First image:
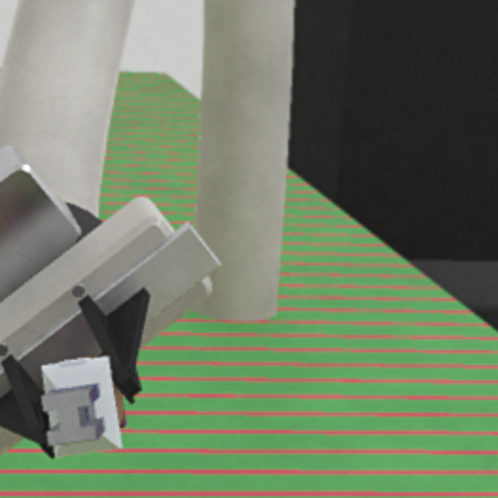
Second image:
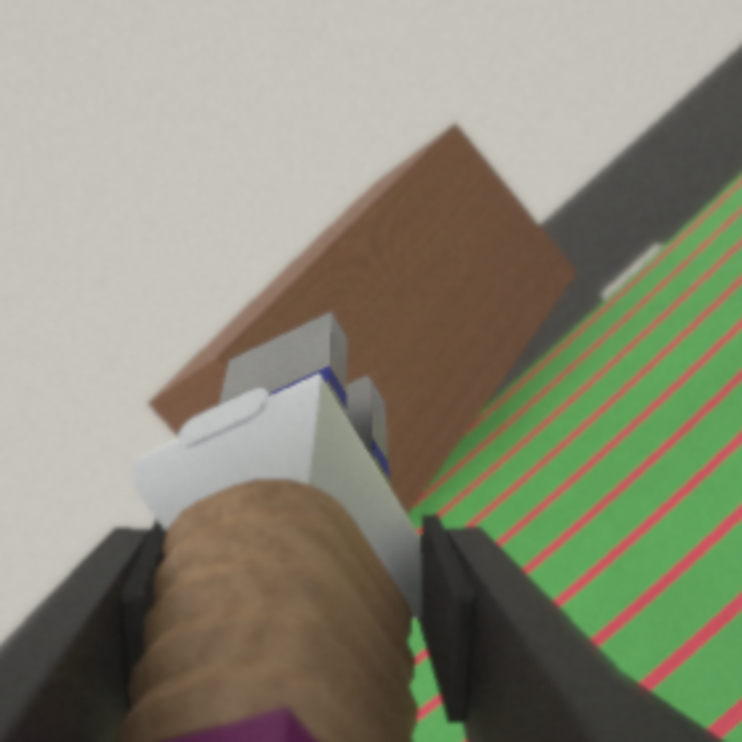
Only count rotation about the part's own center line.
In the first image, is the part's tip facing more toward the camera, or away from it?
Toward

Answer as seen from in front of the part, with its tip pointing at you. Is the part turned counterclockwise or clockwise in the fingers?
Clockwise

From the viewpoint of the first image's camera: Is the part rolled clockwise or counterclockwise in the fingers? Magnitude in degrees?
29° clockwise

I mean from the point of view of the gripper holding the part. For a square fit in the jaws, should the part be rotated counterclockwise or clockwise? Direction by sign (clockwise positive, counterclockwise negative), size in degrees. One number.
29
